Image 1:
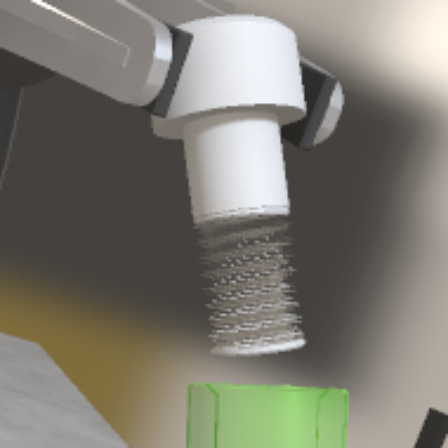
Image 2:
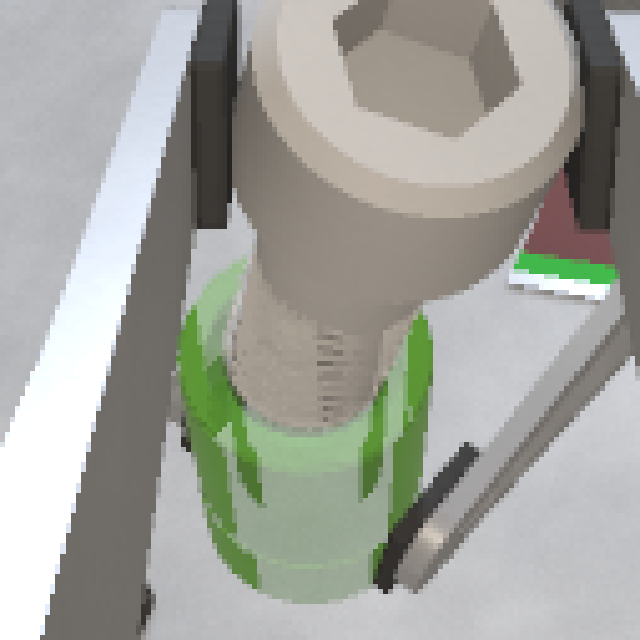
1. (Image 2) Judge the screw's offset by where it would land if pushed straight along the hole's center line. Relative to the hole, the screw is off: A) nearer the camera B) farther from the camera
A
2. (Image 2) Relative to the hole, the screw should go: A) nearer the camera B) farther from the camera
B
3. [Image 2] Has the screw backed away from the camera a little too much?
No
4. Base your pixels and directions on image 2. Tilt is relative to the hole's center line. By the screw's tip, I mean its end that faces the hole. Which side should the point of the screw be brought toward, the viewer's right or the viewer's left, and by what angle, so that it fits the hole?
The viewer's right, 11°
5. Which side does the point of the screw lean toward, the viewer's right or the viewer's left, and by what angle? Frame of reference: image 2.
The viewer's left, 11°
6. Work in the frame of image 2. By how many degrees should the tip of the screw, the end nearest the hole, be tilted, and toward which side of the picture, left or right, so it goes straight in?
11° to the right
